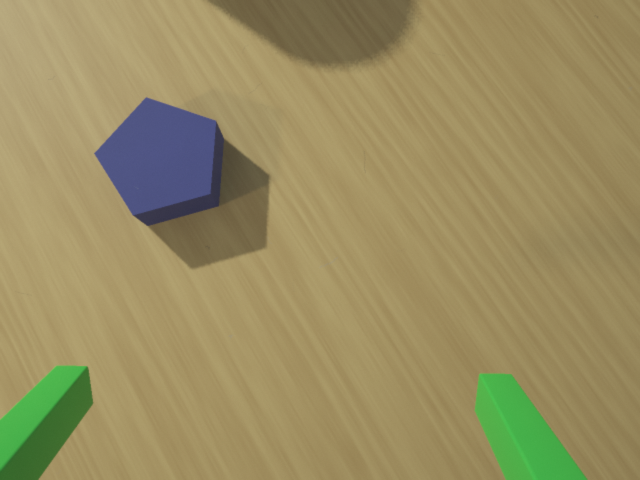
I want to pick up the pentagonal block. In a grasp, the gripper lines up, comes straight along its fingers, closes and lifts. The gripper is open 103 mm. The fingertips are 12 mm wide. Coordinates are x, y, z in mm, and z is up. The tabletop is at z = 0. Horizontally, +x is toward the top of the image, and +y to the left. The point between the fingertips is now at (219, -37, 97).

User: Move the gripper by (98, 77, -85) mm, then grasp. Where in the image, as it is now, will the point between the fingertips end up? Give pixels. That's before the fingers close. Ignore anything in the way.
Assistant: (135, 161)

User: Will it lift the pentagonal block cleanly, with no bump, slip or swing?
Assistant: Yes

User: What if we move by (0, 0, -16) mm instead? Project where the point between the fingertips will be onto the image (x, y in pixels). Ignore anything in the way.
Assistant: (287, 385)

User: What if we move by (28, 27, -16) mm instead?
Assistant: (201, 292)
